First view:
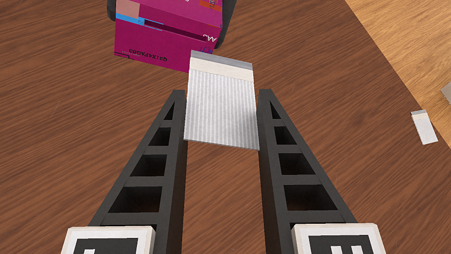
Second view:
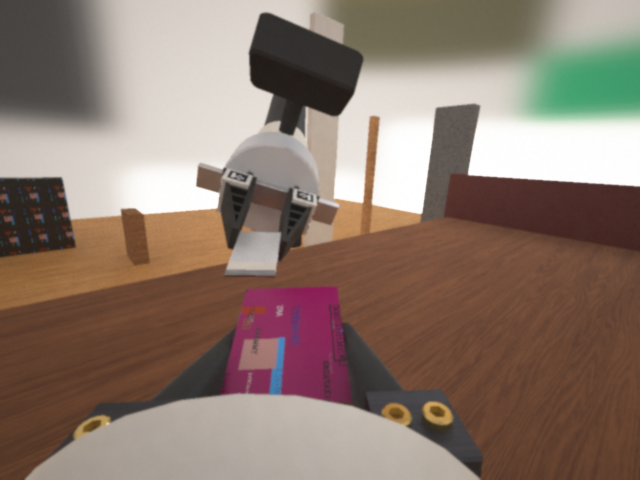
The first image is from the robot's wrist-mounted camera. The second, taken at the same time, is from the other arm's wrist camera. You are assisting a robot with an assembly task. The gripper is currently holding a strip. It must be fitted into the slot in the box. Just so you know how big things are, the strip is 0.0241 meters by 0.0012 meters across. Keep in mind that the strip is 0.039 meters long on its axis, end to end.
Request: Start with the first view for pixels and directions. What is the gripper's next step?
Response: Twist the strip 3° clockwise, as seen from its back end. Move the strip 0.0184 m left. Then push it straight in.

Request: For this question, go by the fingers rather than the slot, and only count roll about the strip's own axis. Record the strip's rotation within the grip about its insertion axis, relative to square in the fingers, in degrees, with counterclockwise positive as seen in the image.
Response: -16°

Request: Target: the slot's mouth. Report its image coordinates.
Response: (176, 31)

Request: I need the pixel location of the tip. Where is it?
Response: (222, 57)

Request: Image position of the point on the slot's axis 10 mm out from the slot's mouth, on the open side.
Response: (174, 47)

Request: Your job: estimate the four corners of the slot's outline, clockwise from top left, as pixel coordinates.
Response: (144, 19), (207, 37), (205, 42), (144, 24)

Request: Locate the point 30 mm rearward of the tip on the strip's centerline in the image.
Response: (222, 121)

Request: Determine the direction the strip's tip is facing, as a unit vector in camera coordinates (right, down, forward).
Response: [-0.01, -0.82, 0.57]

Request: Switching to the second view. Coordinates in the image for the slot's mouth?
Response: (286, 299)

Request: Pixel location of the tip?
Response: (249, 276)

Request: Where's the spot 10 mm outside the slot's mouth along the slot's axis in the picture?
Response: (287, 284)

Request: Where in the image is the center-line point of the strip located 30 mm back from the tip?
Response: (258, 241)

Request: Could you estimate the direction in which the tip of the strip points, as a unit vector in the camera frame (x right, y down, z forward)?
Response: [0.04, 0.56, -0.83]

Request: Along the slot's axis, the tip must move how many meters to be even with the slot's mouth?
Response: 0.0128 m

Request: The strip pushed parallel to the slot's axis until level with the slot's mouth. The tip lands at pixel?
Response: (245, 295)

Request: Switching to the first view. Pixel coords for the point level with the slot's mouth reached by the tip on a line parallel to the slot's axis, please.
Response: (221, 36)
